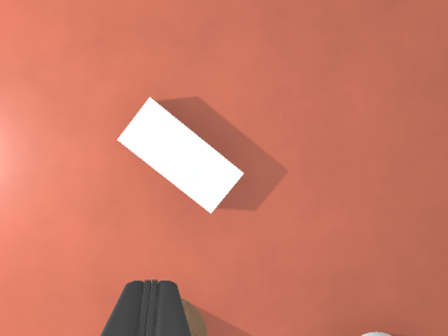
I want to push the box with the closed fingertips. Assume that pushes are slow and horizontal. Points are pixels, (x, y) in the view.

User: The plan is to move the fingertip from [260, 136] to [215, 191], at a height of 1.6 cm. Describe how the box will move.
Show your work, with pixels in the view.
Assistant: In the view, it goes mostly down.
The center of mass is at [181, 156].
The push's line passes right of the center of mass.
Pushing down, right of the center of mass, turns it clockwise.
Answer: It slides, and turns clockwise by about 30° (seen from above).
